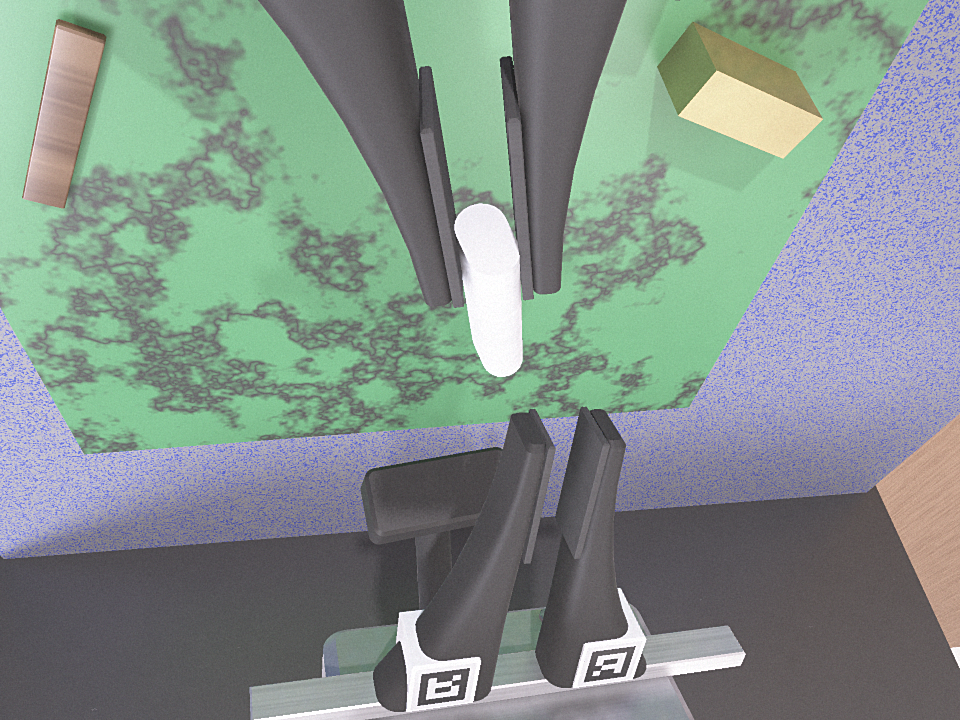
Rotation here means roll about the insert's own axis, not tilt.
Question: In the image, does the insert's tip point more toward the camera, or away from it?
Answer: Away
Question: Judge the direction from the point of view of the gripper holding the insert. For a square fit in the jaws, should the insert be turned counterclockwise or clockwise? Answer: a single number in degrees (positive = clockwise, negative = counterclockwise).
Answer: 17.8
